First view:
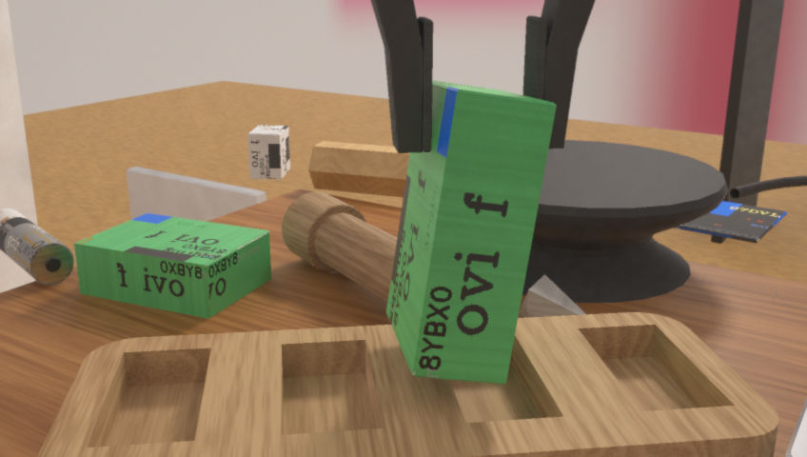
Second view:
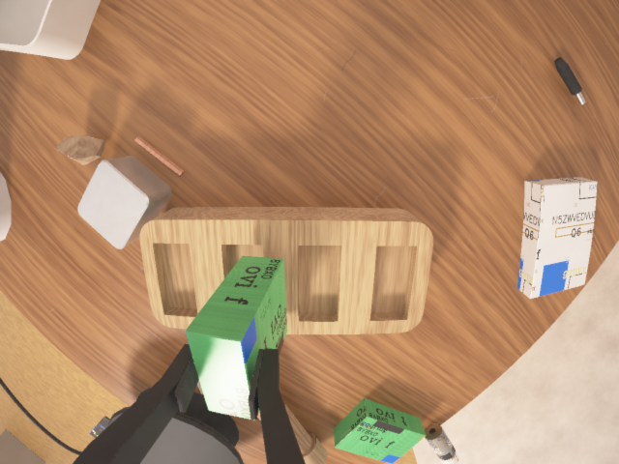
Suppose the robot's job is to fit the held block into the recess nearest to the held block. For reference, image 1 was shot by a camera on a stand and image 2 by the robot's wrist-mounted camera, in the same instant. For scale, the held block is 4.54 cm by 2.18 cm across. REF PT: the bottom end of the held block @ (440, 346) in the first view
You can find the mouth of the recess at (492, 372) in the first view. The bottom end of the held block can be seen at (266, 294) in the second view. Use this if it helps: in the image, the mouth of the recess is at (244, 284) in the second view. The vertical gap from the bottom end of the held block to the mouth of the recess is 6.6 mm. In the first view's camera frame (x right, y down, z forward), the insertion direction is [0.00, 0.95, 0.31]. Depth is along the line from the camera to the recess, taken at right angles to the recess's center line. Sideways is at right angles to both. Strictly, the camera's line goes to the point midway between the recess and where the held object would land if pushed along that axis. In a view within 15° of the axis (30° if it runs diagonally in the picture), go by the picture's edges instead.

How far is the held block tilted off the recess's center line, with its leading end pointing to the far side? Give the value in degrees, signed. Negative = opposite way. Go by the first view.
-7

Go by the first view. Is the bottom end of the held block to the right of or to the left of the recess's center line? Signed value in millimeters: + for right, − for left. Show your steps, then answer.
Leading end at (440, 346), recess at (492, 372)
Gap along the axis ≈ 6.6 mm
Pushed straight in, it lands at (439, 370)
Its miss has a component of 52.3 px left
Scale that way ≈ 3.98 px/mm
Offset = 52.3 / 3.98 = 13.1 mm
=> -13.1

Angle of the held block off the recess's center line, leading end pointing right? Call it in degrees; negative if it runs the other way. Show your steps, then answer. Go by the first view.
Leading end at (440, 346)
50 mm back along its center line: (472, 149)
If it were straight, that would be at (443, 150)
The difference has a component of 28.2 px right
At about 4.25 px/mm, that's 28.2 / 4.25 = 6.6 mm
Its tail end leans asin(6.6 / 50) = 8° that way, so its leading end points left
=> -8
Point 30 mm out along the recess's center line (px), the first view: (496, 260)
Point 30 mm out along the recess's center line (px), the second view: (233, 311)
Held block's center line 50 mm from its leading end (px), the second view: (234, 357)
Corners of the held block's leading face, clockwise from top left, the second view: (243, 256), (283, 259), (286, 329), (251, 325)
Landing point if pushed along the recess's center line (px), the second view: (267, 289)
